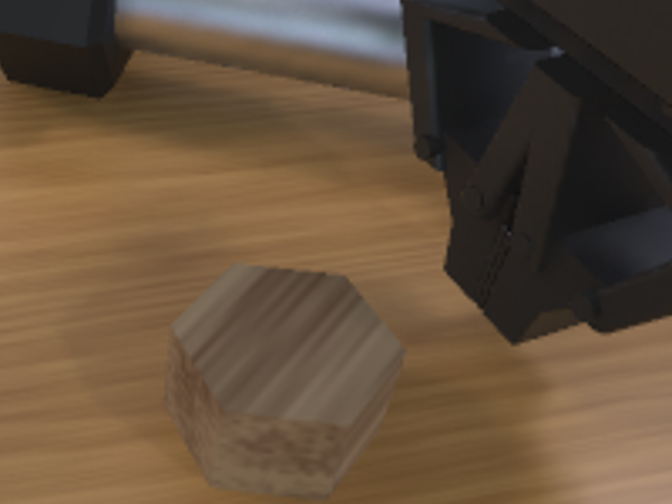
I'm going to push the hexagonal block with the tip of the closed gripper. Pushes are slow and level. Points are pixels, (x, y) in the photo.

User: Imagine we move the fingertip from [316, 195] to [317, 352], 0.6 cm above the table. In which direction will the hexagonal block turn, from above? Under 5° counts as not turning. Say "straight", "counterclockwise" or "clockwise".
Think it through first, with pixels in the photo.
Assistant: In the photo, it goes mostly down.
The center of mass is at [278, 379]. Projected to the push's height, it's at [275, 395].
The push's line passes right of the center of mass.
Pushing down, right of the center of mass, turns it clockwise.
Answer: clockwise
